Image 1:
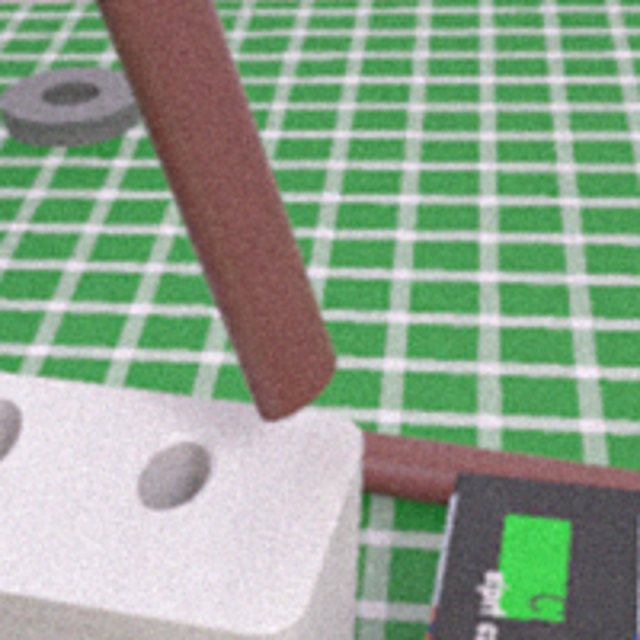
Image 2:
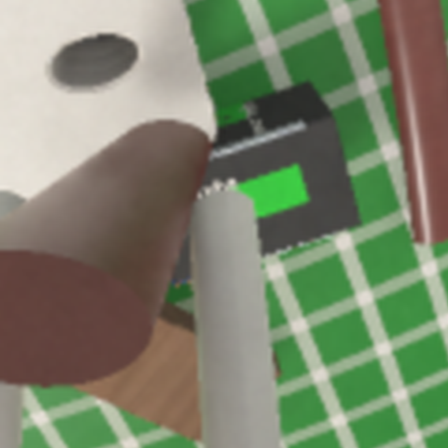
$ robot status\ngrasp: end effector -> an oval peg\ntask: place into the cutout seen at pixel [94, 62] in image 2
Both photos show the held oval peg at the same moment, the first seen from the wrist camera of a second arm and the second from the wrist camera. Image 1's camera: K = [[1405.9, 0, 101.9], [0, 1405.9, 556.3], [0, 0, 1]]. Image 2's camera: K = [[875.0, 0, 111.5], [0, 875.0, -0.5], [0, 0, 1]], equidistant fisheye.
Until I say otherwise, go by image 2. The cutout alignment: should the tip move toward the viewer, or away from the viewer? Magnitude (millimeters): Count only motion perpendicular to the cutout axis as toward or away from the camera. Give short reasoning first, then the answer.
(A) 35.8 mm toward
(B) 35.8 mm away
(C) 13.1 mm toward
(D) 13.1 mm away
Image 2: tip at (166, 145), cutout at (94, 62)
Image 1: tip at (298, 385), cutout at (174, 470)
Let g be the gap along the axis, d the offset away from image 2's camera, and s the offset to the right in image 2
s ≈ 12.2 mm
In image 2 it looks 13.8 mm out along the axis: 0.28 g + 0.95 d - 0.13 s = 13.8
In image 1 it looks 10.5 mm out along the axis: 0.81 g - 0.31 d + 0.5 s = 10.5
Solving: g = 10.5 mm, d = 13.1 mm
=> C
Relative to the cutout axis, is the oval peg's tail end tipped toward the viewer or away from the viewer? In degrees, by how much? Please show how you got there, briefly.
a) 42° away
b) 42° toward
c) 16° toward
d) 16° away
Tip at (166, 145)
50 mm back along its center line: (130, 190)
If it were straight, that would be at (190, 291)
The difference has a component of 96.5 px toward the viewer
At about 7.11 px/mm, that's 96.5 / 7.11 = 13.6 mm
Its tail end leans asin(13.6 / 50) = 16° that way, so its tip points away from the viewer
=> c
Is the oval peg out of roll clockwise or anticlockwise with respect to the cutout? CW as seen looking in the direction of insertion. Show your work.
Across its tip, its midline runs from (122, 143) to (211, 146)
Matched to the cutout, that would run from (123, 156) to (210, 134)
So it's rolled about 16° clockwise
=> Clockwise
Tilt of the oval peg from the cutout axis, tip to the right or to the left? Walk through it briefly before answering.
Tip at (166, 145)
50 mm back along its center line: (130, 190)
If it were straight, that would be at (190, 291)
The difference has a component of 54.0 px to the left
At about 8.17 px/mm, that's 54.0 / 8.17 = 6.6 mm
Its tail end leans asin(6.6 / 50) = 8° that way, so its tip points to the right
=> Right
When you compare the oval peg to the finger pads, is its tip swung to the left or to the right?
Right
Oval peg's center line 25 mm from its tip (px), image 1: (239, 227)
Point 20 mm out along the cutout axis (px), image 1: (166, 347)
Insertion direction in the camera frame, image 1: [0.08, 0.77, 0.64]
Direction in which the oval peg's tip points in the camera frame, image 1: [0.38, 0.73, 0.57]
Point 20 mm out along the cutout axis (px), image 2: (91, 96)
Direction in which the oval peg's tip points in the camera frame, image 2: [0.15, 0.06, 0.99]
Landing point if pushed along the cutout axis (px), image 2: (163, 124)
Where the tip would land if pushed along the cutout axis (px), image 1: (297, 447)
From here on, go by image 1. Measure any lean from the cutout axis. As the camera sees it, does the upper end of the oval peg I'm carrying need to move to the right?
Yes
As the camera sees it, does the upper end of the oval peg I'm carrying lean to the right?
No
